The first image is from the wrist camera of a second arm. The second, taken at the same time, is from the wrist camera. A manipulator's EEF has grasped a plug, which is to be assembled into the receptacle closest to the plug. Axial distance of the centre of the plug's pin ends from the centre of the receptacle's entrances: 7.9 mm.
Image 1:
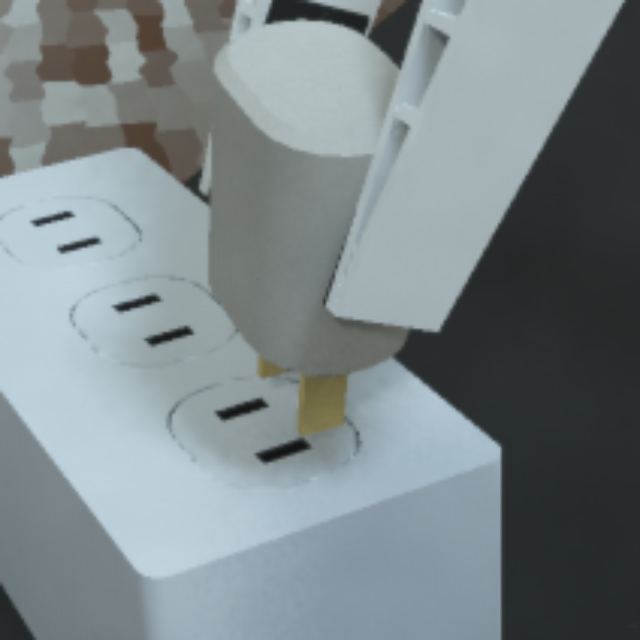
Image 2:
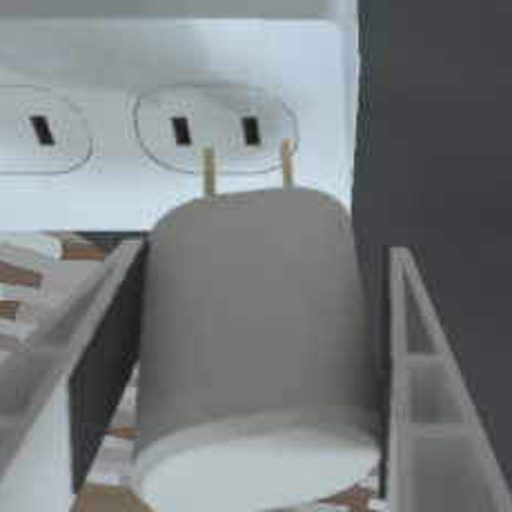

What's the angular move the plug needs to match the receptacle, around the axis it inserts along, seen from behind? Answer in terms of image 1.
3 degrees counterclockwise

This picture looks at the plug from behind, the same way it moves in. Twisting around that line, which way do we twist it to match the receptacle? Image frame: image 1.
Counterclockwise.

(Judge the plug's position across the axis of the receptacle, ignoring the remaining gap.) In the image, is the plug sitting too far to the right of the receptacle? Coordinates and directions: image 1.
Yes

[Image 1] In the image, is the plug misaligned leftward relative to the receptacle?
No

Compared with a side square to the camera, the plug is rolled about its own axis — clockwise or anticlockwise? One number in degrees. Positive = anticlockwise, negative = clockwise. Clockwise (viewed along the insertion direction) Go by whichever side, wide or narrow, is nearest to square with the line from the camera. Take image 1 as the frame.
+29

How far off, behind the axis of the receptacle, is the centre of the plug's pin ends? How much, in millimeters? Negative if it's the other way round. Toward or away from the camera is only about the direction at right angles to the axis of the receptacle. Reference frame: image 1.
-5.4

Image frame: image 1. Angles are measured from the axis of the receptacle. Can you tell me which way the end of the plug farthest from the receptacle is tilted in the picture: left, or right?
Right

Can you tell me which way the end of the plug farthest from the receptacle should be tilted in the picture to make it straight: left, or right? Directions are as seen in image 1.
Left

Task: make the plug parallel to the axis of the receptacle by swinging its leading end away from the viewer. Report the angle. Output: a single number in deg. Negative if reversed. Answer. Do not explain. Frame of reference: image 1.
-10

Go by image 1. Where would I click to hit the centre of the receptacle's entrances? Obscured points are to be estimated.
(262, 429)

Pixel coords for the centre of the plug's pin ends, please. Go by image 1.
(299, 400)

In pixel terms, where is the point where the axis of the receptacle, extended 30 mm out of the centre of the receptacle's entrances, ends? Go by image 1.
(251, 241)

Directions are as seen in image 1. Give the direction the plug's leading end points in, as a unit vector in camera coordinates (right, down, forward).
[-0.03, 0.83, 0.55]

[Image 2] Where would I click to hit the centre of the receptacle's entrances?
(216, 131)

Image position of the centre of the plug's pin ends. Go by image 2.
(247, 155)

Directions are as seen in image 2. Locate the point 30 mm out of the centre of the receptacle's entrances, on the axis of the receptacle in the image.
(179, 276)

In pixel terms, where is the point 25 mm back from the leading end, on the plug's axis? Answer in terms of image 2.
(254, 280)

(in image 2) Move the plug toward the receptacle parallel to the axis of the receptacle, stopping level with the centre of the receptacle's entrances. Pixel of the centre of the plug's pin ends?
(254, 122)

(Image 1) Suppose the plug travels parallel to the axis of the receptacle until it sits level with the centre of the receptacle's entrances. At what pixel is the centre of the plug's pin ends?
(301, 448)
